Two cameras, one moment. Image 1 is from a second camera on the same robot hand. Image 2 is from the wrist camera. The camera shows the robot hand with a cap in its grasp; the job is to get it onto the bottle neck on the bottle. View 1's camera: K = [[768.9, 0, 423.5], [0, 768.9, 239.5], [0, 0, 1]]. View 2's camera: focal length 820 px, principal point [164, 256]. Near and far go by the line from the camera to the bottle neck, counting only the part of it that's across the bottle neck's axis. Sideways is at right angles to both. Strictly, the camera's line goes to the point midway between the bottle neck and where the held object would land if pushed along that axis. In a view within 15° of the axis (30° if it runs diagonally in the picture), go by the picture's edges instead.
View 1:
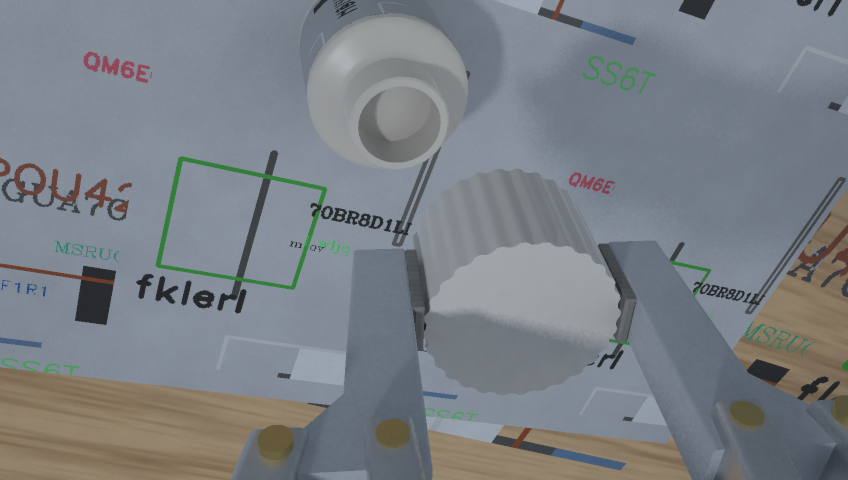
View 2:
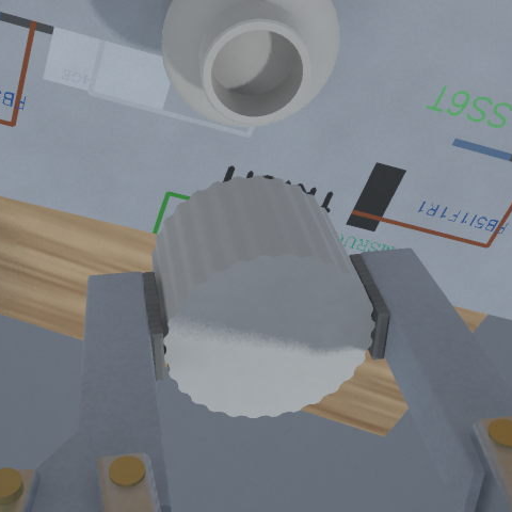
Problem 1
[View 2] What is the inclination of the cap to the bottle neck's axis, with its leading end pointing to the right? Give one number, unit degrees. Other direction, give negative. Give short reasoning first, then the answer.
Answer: Leading end at [243, 257]
20 mm back along its center line: [264, 326]
If it were straight, that would be at [253, 327]
The difference has a component of 11.5 px to the right
At about 6.16 px/mm, that's 11.5 / 6.16 = 1.9 mm
Its rear end leans asin(1.9 / 20) = 5° that way, so its leading end points to the left
Answer: -5
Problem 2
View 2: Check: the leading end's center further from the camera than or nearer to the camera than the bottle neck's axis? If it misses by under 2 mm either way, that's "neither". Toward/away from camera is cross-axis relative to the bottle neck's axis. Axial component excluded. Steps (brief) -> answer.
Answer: View 2: leading end at [243, 257], bottle neck at [256, 74]
View 1: leading end at [498, 244], bottle neck at [399, 125]
Let g be the gap along the axis, d the offset away from view 2's camera, and s the offset to the right in view 2
s ≈ -9.5 mm
In view 2 it looks 31.2 mm out along the axis: 0.4 g + 0.92 d + 0.05 s = 31.2
In view 1 it looks 28.2 mm out along the axis: 0.46 g - 0.88 d - 0.13 s = 28.2
Solving: g = 68.0 mm, d = 4.9 mm
Answer: further
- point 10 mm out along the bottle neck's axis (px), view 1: [405, 142]
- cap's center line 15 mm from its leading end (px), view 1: [512, 292]
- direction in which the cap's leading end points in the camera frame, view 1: [-0.09, -0.56, 0.82]
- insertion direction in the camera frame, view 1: [-0.19, -0.56, 0.81]
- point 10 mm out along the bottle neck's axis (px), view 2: [260, 91]
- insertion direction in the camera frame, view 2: [0.00, -0.57, 0.82]
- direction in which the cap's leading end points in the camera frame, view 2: [-0.09, -0.56, 0.82]
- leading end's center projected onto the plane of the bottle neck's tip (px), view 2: [222, 100]
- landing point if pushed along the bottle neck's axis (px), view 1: [431, 101]
